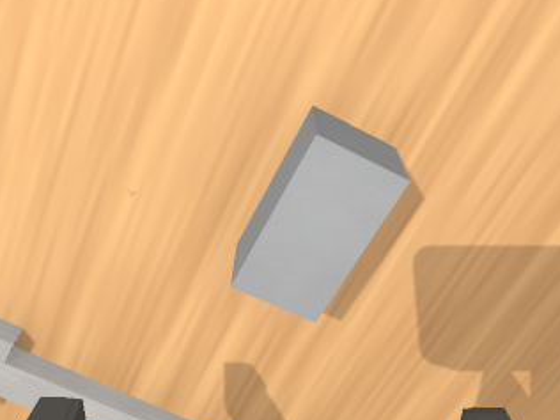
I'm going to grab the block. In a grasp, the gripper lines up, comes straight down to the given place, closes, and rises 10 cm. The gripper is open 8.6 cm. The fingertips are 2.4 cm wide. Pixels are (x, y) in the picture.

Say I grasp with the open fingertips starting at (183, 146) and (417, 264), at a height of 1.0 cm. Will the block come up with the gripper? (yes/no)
yes
